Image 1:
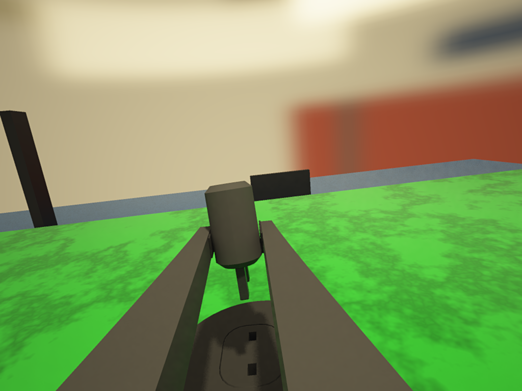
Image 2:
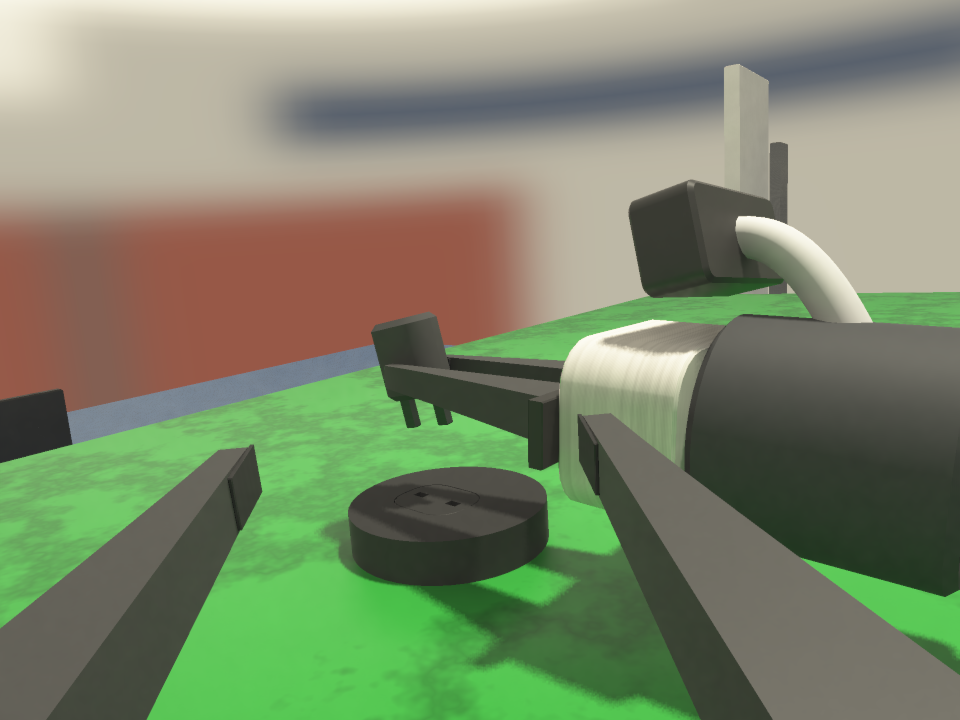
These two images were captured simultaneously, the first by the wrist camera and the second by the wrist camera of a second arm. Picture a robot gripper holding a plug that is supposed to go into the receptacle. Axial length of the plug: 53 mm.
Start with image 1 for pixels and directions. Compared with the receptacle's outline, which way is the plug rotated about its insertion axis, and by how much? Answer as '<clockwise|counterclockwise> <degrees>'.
counterclockwise 2

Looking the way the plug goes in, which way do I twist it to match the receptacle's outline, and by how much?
Clockwise, 2°

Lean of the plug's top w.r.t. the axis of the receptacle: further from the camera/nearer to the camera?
Further

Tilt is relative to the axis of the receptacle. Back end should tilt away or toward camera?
toward

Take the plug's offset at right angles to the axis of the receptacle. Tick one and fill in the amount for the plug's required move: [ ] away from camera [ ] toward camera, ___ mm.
Toward camera, 1.1 mm

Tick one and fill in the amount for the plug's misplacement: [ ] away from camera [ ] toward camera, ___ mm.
Away from camera, 1.1 mm

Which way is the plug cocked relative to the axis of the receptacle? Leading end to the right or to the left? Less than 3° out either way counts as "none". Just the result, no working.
none

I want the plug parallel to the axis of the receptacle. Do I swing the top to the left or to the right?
Right
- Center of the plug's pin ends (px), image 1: [245, 288]
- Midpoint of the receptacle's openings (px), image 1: [252, 351]
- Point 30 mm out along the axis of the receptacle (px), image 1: [246, 301]
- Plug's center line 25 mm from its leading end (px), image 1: [237, 239]
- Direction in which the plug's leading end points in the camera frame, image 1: [0.16, 0.99, 0.05]
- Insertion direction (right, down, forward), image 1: [0.09, 0.97, 0.23]
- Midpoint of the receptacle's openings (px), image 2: [436, 499]
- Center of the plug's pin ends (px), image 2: [429, 425]
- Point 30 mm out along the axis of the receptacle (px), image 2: [431, 439]
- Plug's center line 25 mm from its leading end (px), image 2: [416, 375]
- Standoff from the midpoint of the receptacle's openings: 36.8 mm
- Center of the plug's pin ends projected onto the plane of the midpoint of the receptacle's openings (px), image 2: [435, 498]
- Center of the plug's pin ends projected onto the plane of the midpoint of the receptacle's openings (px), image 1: [253, 349]
